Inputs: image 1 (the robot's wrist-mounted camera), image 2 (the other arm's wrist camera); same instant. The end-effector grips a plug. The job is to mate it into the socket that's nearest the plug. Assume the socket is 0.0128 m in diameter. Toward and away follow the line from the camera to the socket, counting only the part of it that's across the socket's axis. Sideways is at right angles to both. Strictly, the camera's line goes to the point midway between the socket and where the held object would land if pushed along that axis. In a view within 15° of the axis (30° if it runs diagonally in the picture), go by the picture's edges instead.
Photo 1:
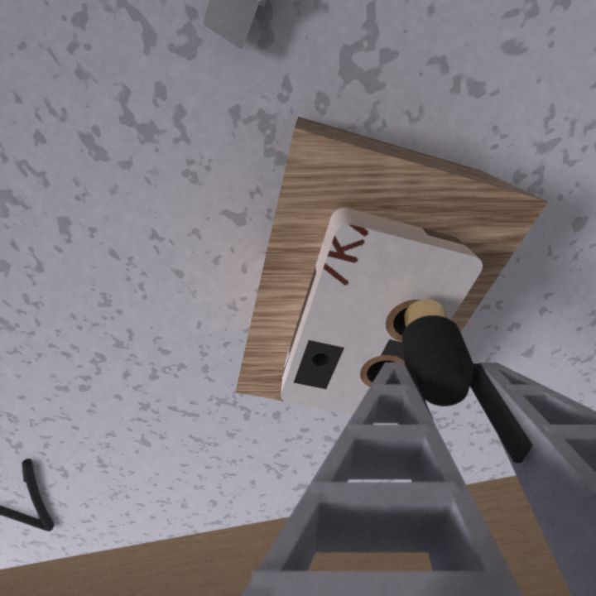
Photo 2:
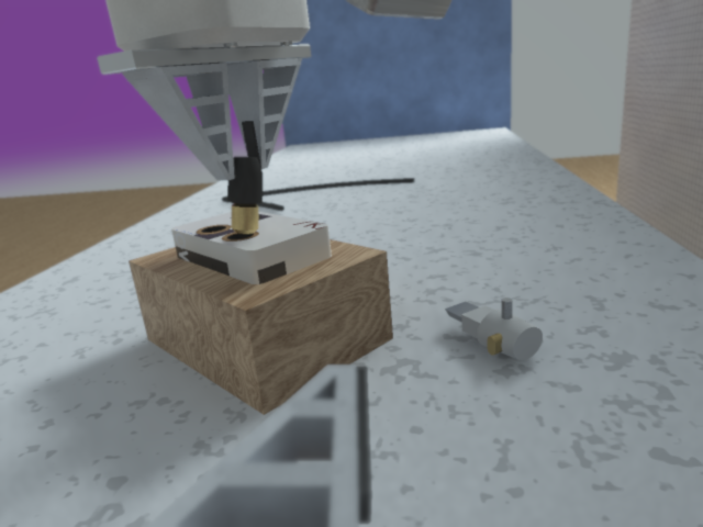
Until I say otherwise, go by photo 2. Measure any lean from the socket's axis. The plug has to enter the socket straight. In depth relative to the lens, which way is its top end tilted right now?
Away from the lens
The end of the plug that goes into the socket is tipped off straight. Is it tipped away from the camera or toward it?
toward
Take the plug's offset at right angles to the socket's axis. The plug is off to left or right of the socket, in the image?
Right
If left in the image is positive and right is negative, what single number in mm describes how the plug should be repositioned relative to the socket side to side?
+2.3 mm
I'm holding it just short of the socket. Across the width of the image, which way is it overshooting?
To the right.
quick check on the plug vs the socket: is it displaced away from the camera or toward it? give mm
toward the camera, 5.2 mm
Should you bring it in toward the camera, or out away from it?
Out away from it
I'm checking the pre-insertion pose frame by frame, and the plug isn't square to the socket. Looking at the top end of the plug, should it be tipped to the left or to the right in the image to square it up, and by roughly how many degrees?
To the left, about 10°
